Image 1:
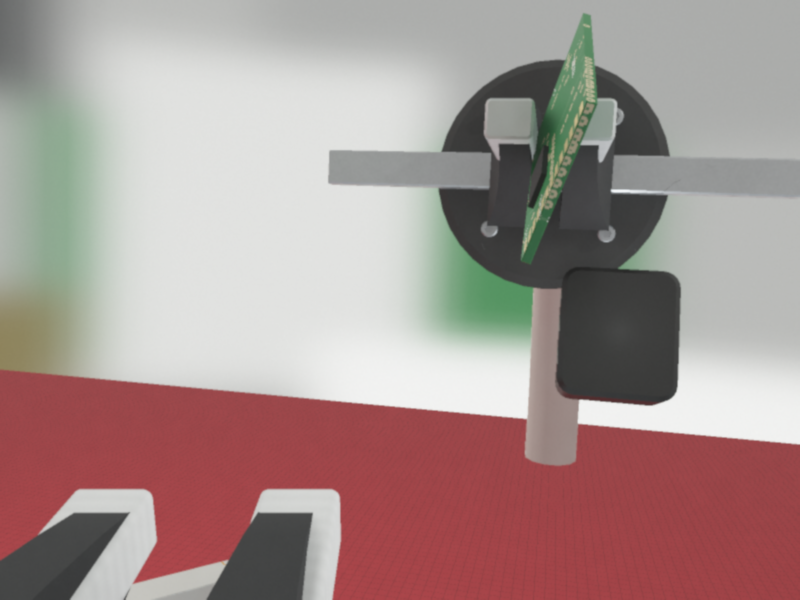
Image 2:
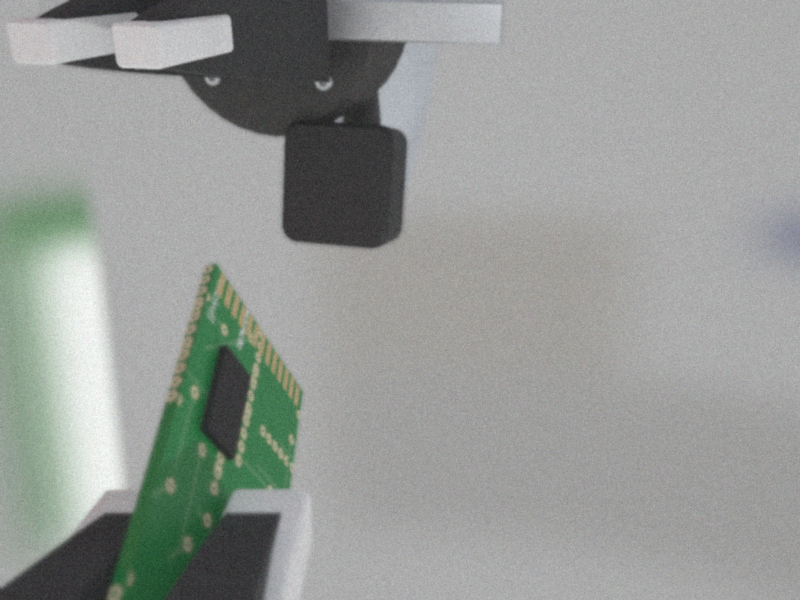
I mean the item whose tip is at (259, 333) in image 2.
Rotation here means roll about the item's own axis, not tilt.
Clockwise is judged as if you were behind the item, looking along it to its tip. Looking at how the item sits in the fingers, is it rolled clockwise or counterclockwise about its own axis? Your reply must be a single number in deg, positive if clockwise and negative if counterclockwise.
-17
